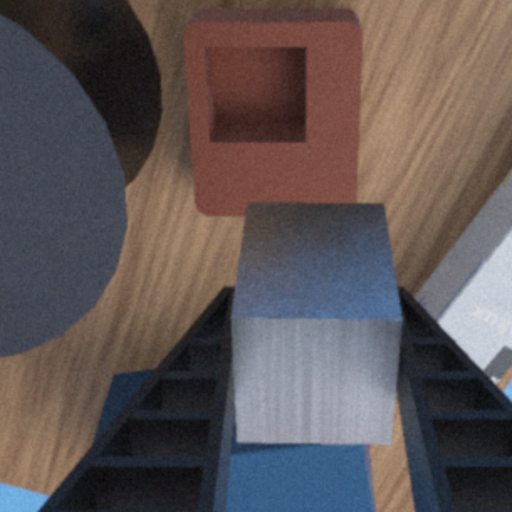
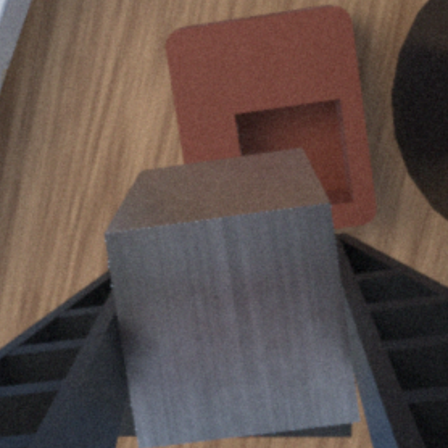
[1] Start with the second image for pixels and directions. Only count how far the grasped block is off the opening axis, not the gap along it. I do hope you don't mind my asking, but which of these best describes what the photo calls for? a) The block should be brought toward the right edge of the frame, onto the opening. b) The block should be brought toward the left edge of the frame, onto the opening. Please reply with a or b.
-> a
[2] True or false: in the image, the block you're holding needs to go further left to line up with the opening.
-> False
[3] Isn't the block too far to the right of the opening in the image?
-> No
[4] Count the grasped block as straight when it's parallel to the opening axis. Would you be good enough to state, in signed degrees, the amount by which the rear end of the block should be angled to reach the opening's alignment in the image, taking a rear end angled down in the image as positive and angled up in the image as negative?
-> +2.1°
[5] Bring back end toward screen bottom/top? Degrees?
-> Toward screen bottom, 2.1°
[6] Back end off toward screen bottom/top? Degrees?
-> Toward screen top, 2.1°
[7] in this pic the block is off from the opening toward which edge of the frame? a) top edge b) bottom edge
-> a
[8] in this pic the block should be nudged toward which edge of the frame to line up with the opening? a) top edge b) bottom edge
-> b
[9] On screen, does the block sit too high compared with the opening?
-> Yes
